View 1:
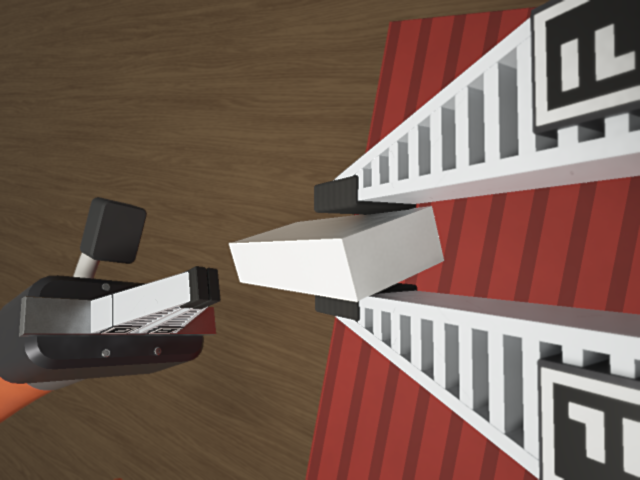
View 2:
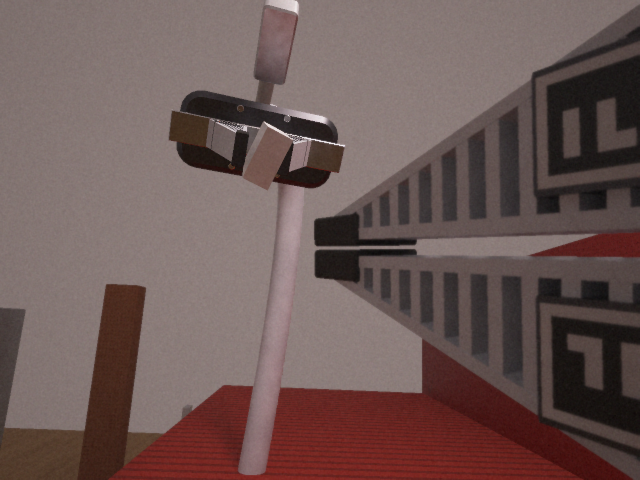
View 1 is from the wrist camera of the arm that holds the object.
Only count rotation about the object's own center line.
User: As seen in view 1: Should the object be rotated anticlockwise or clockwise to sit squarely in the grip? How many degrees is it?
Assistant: clockwise, 17 degrees

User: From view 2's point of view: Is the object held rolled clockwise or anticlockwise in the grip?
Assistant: clockwise

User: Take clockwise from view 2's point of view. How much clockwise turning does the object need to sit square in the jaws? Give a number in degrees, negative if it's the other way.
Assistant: -17

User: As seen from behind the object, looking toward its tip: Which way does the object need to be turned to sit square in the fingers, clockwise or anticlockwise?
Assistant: clockwise
